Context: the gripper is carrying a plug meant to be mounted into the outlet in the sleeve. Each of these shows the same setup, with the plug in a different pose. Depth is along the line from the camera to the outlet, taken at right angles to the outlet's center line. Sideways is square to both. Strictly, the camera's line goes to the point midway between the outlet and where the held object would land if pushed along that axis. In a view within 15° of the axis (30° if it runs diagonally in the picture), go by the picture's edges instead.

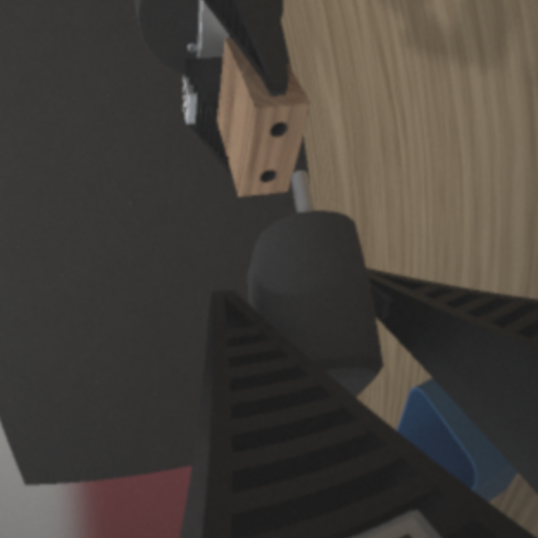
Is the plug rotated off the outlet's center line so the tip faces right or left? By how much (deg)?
right, 8 degrees
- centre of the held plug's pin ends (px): (292, 200)
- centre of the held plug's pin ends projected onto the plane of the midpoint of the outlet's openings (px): (270, 141)
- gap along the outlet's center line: 24 mm

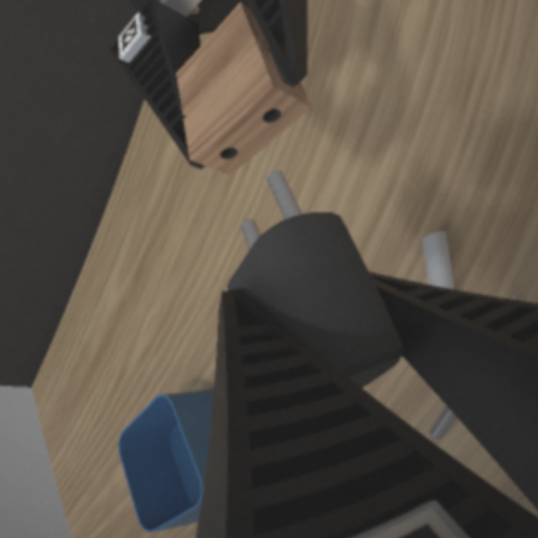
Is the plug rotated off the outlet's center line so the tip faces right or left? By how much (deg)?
left, 9 degrees
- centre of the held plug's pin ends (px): (260, 200)
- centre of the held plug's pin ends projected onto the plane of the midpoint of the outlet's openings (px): (242, 126)
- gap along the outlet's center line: 26 mm

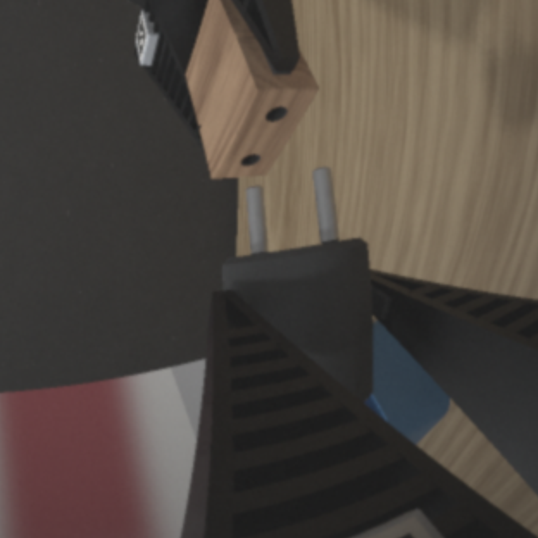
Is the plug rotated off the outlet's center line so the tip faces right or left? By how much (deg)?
right, 11 degrees
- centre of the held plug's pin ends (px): (286, 178)
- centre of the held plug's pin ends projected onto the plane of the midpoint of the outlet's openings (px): (269, 128)
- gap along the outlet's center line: 15 mm

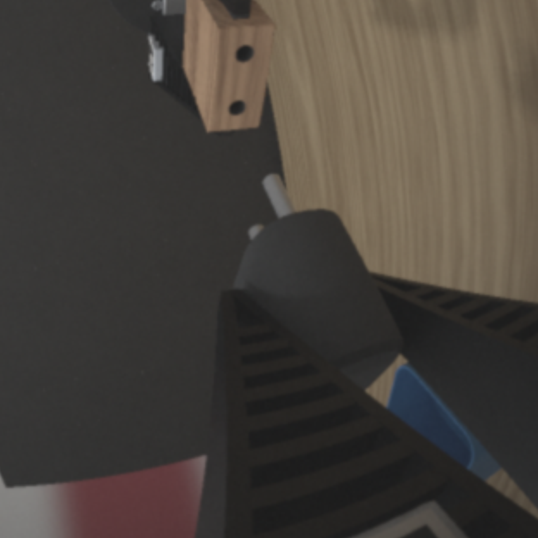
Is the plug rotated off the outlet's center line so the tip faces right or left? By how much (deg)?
left, 2 degrees
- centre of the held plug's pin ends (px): (262, 205)
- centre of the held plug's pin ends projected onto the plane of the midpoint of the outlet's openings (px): (230, 123)
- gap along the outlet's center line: 35 mm

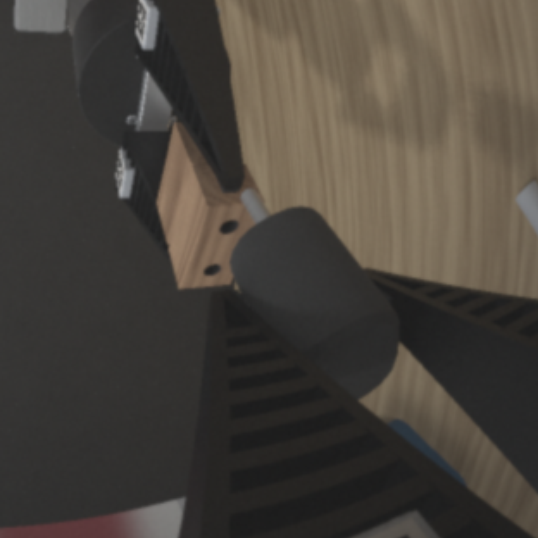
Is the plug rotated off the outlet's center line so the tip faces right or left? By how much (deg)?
left, 4 degrees
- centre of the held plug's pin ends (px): (256, 219)
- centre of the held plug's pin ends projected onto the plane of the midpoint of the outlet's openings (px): (250, 206)
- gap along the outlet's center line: 5 mm

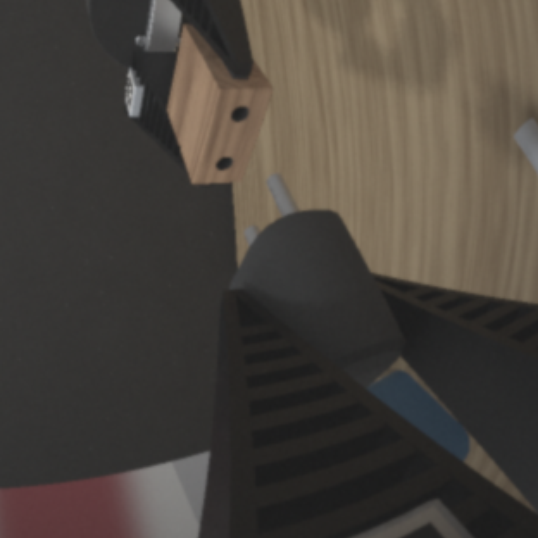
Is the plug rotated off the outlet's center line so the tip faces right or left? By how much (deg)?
0 degrees
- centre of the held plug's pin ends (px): (262, 205)
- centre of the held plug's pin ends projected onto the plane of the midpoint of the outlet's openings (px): (232, 139)
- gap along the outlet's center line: 27 mm

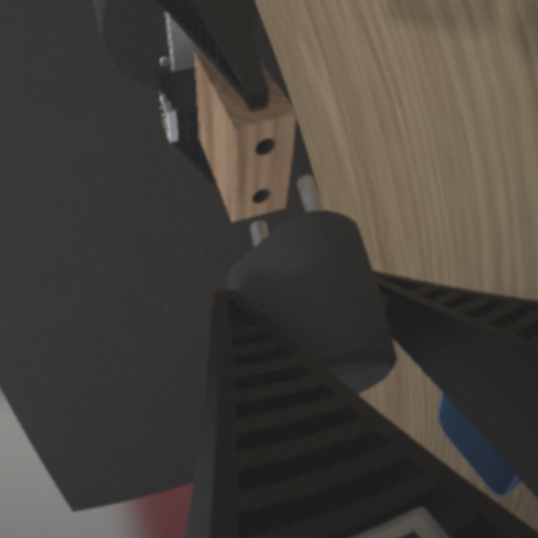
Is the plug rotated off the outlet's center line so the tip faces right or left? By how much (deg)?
right, 9 degrees
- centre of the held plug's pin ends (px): (281, 203)
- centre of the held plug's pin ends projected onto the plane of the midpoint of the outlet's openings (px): (267, 175)
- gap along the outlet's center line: 11 mm

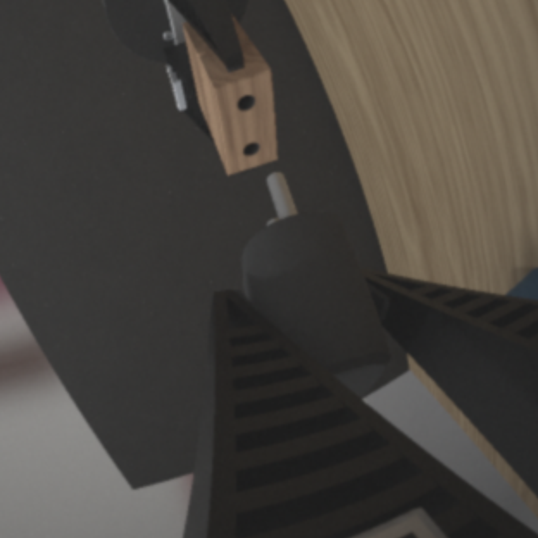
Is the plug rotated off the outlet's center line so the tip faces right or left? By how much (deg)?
right, 4 degrees
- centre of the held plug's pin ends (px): (274, 200)
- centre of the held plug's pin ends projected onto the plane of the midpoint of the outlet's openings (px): (242, 131)
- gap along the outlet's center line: 29 mm
